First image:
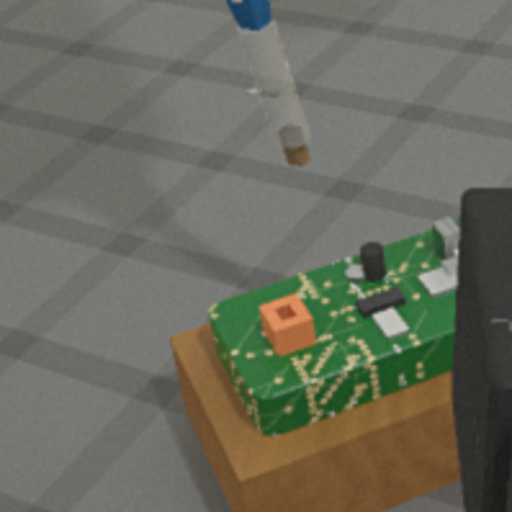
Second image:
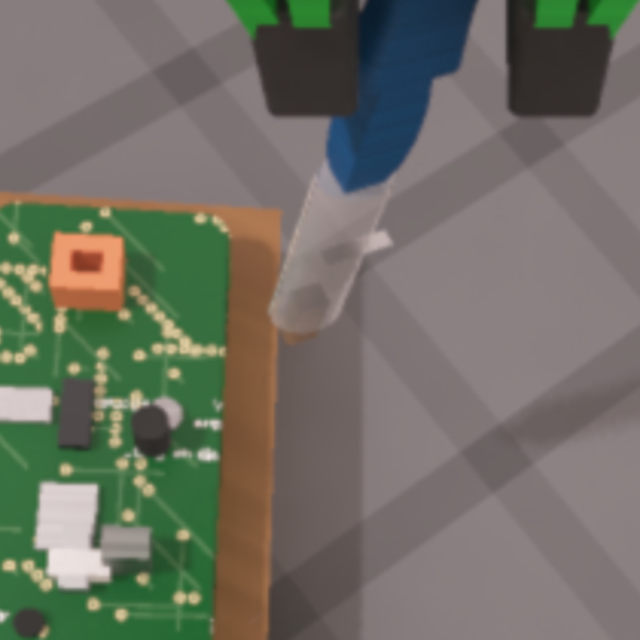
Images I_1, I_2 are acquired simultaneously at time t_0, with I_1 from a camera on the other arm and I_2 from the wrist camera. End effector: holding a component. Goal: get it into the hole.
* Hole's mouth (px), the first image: (285, 312)
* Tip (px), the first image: (299, 162)
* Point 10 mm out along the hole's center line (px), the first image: (279, 275)
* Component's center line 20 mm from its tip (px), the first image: (275, 85)
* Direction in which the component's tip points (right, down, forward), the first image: [0.26, 0.88, 0.41]
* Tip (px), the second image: (296, 331)
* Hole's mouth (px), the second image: (86, 261)
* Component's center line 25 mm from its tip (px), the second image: (337, 224)
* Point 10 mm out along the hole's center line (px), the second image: (79, 227)
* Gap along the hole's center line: 16 mm
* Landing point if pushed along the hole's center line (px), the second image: (291, 378)
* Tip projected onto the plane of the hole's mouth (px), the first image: (308, 218)
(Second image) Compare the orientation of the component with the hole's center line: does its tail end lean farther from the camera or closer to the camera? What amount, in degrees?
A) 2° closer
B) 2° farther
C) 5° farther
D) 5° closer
C
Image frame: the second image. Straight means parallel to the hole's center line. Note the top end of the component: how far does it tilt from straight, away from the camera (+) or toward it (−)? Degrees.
5°
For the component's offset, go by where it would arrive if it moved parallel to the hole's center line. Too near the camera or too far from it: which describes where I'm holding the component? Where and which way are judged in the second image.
Too near the camera.
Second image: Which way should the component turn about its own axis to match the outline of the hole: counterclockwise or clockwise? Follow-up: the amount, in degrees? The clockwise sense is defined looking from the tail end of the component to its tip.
28° clockwise
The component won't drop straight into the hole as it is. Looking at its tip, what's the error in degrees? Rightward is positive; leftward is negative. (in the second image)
-9°
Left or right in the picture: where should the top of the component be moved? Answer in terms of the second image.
Left
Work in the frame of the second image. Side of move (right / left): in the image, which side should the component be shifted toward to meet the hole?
Left
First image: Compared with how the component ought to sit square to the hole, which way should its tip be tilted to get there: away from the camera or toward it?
Away from the camera
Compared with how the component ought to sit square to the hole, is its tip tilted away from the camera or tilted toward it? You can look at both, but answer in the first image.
Toward it
